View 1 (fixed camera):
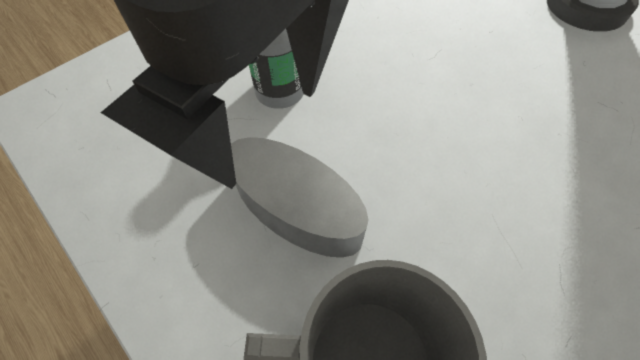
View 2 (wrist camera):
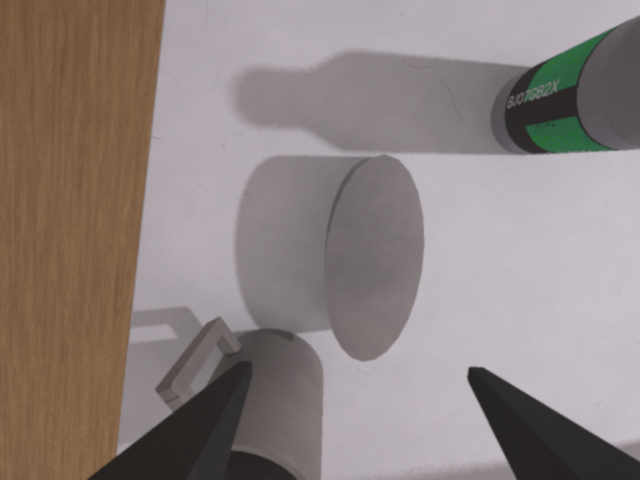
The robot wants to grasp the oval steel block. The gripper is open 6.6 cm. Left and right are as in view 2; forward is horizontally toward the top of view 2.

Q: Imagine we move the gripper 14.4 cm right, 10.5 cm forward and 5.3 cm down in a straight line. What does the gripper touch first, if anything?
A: The bottle
